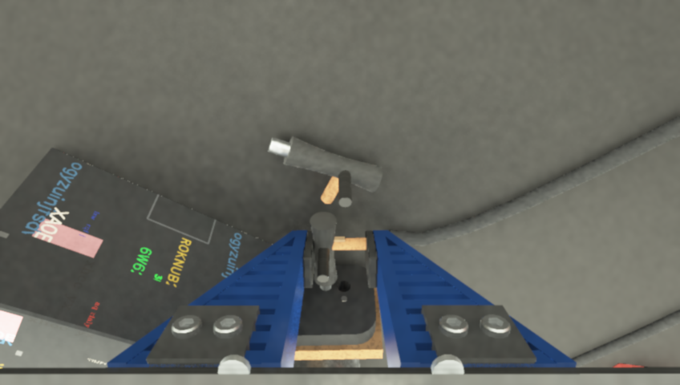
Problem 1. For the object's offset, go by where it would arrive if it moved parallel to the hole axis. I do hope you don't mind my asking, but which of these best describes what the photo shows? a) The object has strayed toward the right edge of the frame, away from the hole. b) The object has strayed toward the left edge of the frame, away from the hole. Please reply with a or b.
b
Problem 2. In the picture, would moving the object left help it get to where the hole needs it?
No
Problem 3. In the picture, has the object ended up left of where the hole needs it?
Yes
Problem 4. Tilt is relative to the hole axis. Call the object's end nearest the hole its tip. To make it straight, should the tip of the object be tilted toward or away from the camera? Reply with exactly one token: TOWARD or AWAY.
AWAY
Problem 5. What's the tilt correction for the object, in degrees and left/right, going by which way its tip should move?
2° right
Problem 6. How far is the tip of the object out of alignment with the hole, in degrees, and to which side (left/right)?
2 degrees, left
